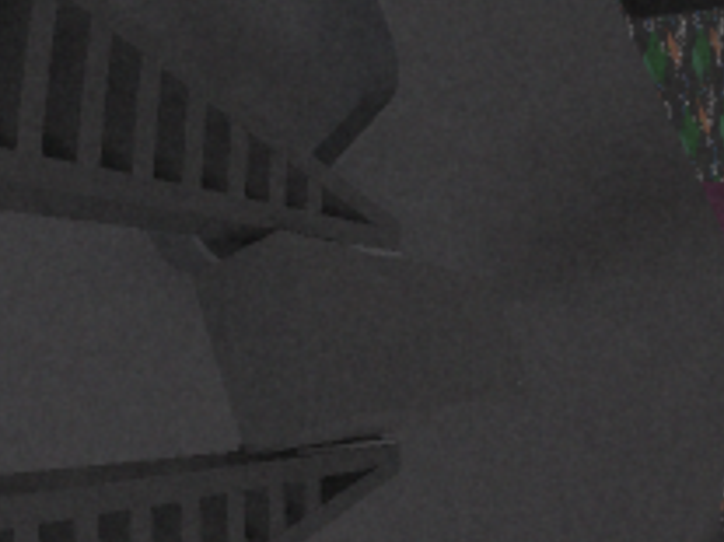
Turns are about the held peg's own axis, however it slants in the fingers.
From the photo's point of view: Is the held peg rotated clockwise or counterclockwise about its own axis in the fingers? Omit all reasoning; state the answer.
Counterclockwise
